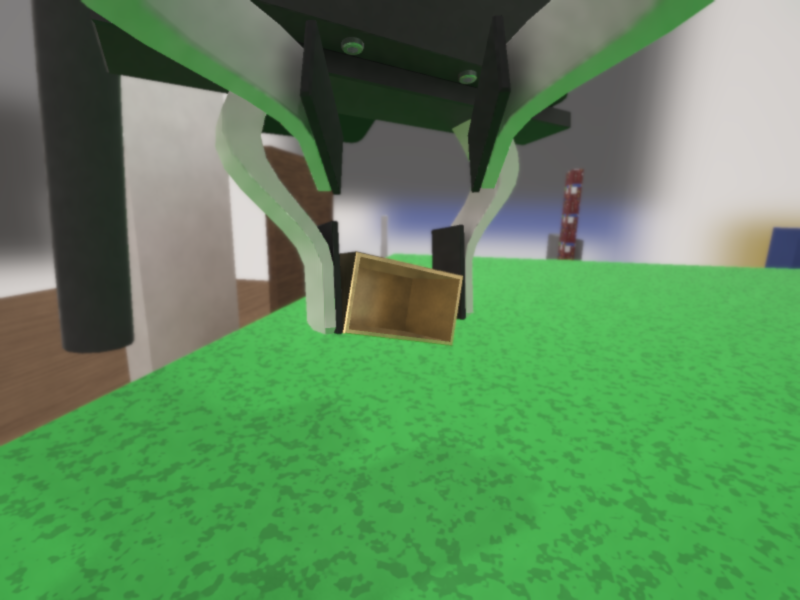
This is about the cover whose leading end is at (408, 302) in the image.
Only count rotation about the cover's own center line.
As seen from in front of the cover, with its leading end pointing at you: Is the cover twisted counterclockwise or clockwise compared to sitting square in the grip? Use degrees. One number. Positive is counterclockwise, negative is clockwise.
-12.5
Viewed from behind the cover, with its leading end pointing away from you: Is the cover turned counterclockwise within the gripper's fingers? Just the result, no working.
Yes
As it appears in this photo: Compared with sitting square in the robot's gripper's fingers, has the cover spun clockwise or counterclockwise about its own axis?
Clockwise
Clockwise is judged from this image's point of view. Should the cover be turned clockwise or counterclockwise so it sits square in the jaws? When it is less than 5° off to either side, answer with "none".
Counterclockwise
